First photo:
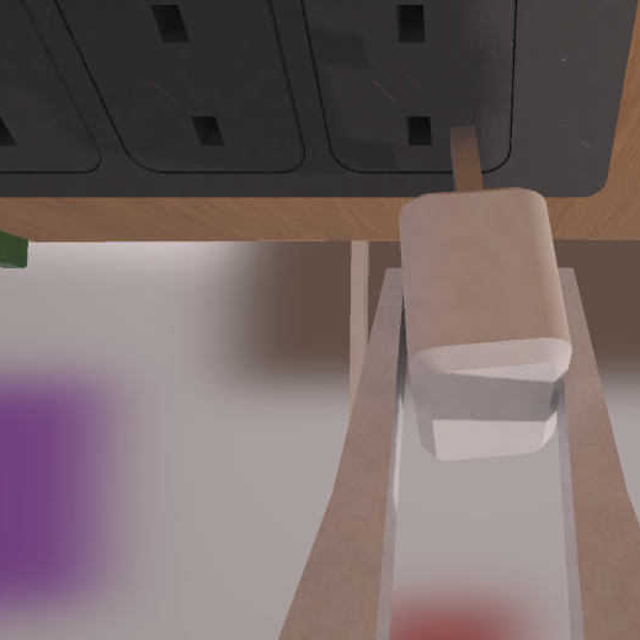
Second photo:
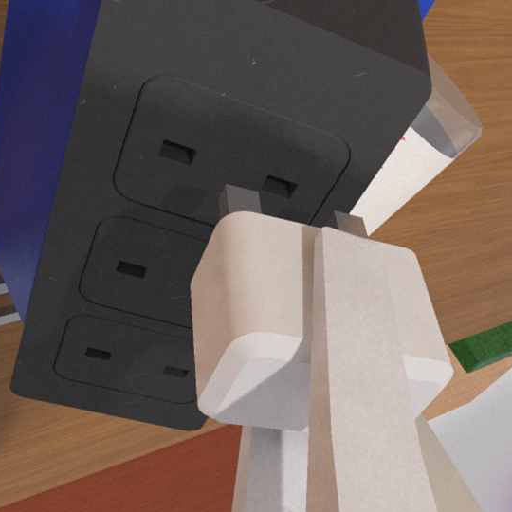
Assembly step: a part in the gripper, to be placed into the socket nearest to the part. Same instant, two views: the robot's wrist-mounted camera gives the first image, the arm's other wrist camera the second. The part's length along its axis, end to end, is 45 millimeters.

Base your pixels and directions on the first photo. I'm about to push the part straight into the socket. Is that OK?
Not yet. Swing the part's rear end 6° left and 6° toward the camera, pivoting on its tip. Move the part 9 mm left and 10 mm toward the camera. Then guide it straight in.
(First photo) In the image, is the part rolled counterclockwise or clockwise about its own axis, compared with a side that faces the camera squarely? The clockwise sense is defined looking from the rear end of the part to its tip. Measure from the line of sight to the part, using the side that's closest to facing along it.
clockwise
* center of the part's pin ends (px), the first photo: x=463, y=182
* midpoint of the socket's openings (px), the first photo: x=415, y=81
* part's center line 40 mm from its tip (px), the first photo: x=487, y=388
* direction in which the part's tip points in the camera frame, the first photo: [-0.10, -0.87, 0.49]
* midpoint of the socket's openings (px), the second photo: x=229, y=170
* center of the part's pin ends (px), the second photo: x=292, y=207
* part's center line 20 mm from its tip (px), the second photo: x=307, y=284
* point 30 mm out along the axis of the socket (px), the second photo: x=218, y=282
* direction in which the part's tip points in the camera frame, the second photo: [-0.15, -0.77, 0.62]
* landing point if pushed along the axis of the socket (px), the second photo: x=293, y=157
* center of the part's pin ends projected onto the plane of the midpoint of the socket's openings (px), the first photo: x=464, y=129
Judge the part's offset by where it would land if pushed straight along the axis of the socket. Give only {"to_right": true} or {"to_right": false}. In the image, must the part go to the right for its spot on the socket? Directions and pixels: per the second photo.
{"to_right": false}
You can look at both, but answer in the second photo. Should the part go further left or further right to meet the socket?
left
